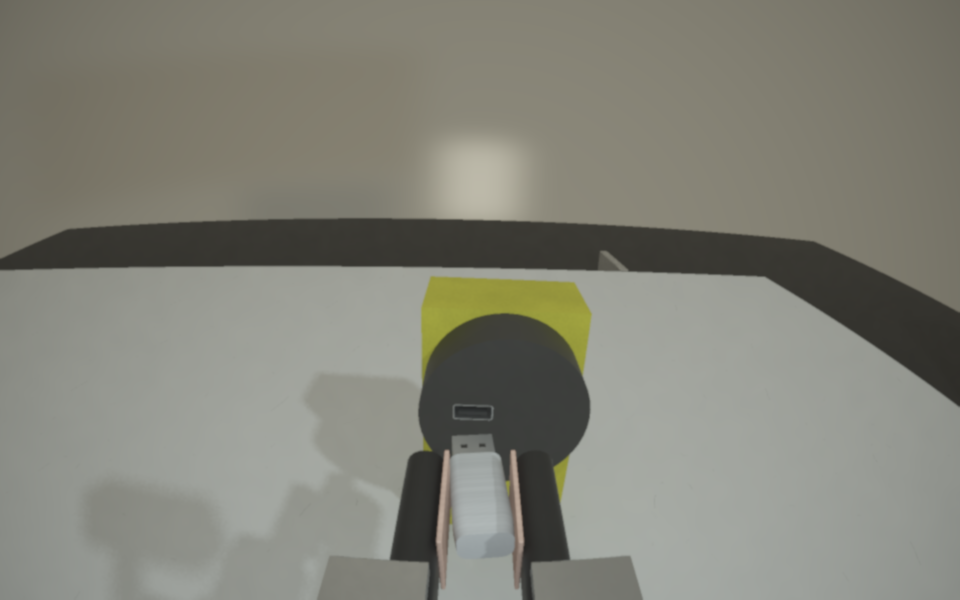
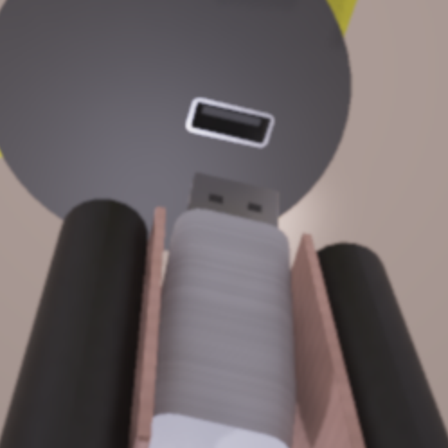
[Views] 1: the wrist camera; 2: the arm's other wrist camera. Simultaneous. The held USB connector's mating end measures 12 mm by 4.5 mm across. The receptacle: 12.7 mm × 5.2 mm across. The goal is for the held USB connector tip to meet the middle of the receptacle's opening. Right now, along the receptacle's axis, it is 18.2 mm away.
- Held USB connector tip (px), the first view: [471, 440]
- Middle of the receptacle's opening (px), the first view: [472, 412]
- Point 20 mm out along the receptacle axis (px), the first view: [472, 449]
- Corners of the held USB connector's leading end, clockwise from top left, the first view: [451, 435], [491, 433], [491, 445], [452, 447]
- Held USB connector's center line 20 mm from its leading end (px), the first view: [477, 483]
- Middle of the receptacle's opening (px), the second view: [230, 122]
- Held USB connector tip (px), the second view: [233, 193]
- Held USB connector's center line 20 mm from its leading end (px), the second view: [225, 287]
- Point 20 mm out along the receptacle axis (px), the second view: [236, 188]
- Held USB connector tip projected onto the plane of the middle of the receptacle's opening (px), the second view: [228, 133]
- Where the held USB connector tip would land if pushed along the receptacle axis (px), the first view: [472, 407]
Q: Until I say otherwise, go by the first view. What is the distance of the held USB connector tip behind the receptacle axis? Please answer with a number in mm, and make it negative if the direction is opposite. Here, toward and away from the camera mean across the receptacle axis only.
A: -2.0
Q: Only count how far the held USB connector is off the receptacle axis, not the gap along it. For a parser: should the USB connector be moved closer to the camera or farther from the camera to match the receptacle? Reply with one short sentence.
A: It should be moved farther from the camera.
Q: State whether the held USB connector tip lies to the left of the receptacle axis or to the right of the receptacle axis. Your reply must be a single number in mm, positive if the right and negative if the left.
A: -0.1
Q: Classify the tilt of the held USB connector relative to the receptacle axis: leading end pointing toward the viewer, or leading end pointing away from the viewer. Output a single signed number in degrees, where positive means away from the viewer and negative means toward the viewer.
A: 2
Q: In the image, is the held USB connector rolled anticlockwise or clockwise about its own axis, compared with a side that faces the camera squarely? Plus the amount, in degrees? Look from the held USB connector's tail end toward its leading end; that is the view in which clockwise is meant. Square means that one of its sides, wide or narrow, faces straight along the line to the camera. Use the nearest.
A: 5° clockwise
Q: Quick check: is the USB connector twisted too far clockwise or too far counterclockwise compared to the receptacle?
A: counterclockwise
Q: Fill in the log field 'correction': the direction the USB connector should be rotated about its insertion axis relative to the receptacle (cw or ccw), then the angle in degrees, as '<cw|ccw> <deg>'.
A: cw 2
